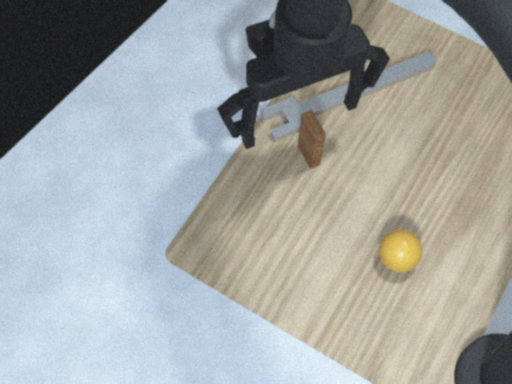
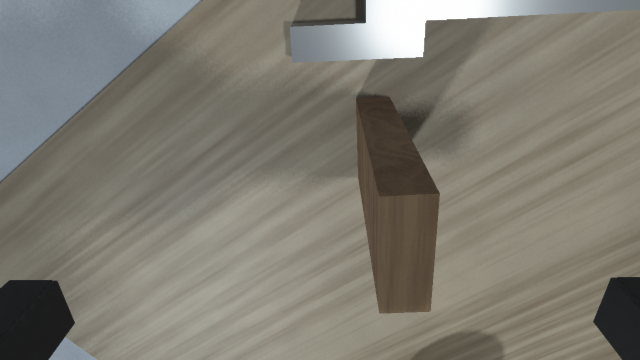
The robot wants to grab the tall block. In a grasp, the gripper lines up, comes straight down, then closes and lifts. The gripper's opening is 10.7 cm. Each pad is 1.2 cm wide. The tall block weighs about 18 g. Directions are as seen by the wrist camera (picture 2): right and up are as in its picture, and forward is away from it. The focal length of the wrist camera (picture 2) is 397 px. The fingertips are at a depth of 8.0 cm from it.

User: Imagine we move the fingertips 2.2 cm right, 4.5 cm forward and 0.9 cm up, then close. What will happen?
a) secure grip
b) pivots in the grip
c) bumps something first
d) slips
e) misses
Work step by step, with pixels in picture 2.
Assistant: Open fingertips: [225, 230] and [568, 227]
Their height above the table: 4.2 cm
Way in: clear.
The fingers overlap it by 3.2 cm from their tips.
Width at the pads: 1.3 cm
Once gripped, the pads press on it head-on.
Weight: about 18 g
Center of mass: [385, 182], 1.4 cm horizontally from the middle of where it's gripped
The pads can hold that.
Answer: a

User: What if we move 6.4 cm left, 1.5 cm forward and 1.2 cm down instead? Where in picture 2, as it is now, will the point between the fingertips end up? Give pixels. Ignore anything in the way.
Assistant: [59, 333]

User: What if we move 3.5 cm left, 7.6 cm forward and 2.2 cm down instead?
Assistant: [235, 296]

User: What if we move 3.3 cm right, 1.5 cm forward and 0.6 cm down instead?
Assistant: [466, 305]
